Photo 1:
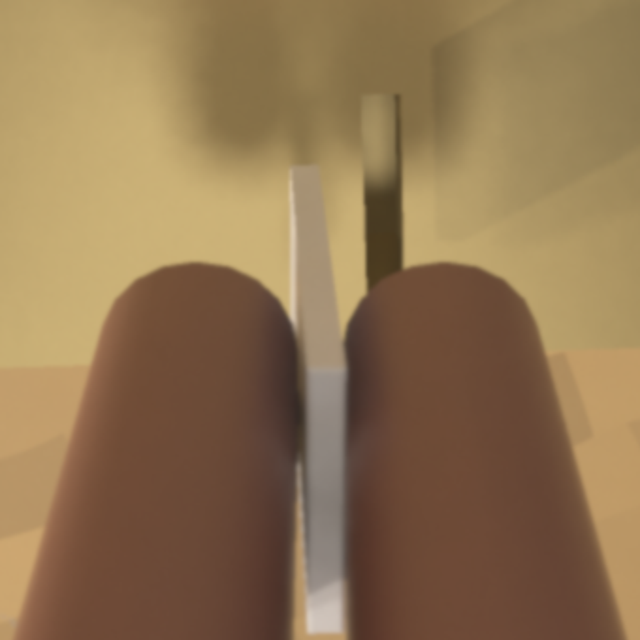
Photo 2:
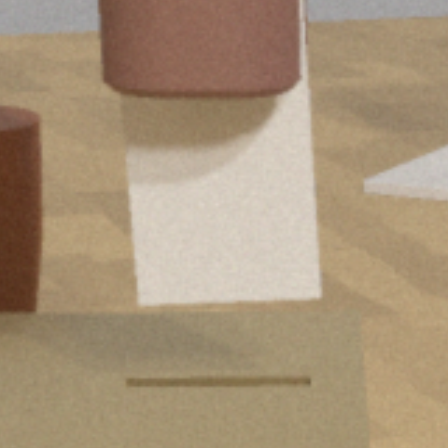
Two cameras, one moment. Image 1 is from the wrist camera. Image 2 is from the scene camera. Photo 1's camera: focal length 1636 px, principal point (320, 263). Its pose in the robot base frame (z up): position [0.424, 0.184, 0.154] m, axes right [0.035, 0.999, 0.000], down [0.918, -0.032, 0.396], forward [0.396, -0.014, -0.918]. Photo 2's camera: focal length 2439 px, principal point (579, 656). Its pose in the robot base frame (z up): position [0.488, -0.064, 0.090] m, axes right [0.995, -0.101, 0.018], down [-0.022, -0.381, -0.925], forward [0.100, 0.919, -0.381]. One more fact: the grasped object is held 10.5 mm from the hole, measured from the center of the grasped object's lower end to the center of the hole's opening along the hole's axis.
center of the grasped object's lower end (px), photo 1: (304, 269)
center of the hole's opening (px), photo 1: (383, 199)
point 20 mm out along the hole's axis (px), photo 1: (392, 292)
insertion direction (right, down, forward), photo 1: [0.00, -0.40, 0.92]
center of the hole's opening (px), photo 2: (218, 381)
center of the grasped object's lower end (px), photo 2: (230, 301)
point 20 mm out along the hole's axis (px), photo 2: (210, 194)
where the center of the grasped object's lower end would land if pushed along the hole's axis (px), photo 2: (234, 400)
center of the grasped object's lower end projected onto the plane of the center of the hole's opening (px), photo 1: (305, 222)
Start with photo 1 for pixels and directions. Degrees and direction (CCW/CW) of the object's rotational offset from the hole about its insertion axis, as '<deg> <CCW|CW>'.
2 CW
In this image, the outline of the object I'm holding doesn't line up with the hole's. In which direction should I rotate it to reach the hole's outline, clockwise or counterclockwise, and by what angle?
Counterclockwise, 2°.
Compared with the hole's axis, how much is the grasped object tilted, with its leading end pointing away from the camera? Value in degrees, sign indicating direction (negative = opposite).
2
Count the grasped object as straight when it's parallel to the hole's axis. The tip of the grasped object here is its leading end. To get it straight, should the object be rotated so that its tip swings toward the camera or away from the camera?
Toward the camera
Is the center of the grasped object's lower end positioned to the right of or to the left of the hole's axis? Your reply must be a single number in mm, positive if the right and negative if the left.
-7
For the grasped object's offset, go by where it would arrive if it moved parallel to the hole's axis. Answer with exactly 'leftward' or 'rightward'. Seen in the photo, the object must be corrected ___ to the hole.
rightward
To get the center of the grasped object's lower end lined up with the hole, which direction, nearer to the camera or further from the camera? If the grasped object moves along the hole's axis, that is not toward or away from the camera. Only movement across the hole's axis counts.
nearer
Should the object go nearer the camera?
Yes
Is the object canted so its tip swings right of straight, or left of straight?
Left
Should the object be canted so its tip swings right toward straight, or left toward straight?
Right
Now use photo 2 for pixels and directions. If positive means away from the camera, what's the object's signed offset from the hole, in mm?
-7 mm
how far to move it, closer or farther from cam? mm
farther, 7 mm
